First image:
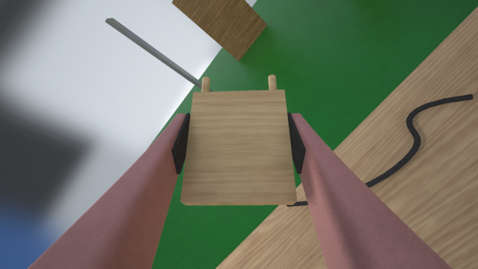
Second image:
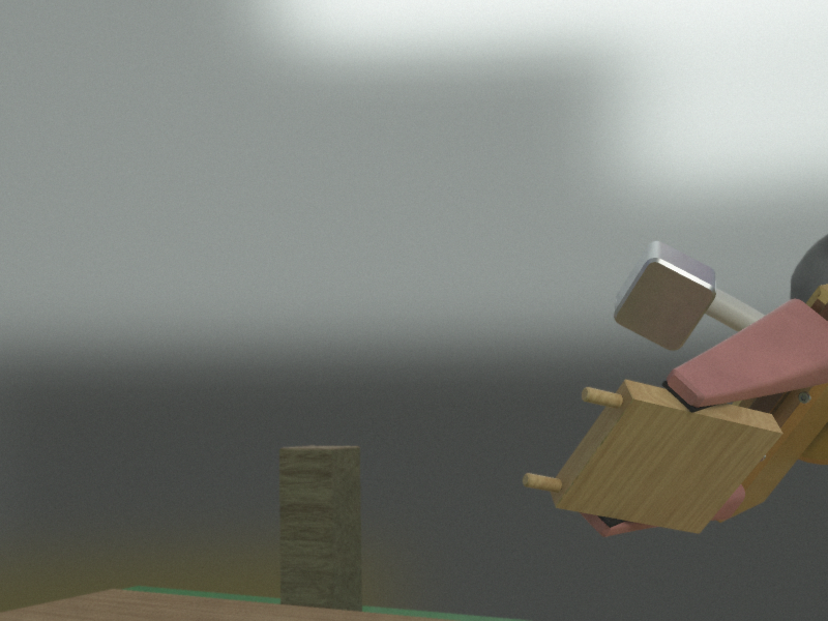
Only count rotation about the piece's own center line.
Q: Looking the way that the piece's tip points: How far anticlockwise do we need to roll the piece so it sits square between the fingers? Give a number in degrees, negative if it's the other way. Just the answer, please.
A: -3
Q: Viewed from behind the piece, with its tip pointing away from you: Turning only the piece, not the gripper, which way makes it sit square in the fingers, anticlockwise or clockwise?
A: clockwise
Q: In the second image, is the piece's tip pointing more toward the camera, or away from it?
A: toward
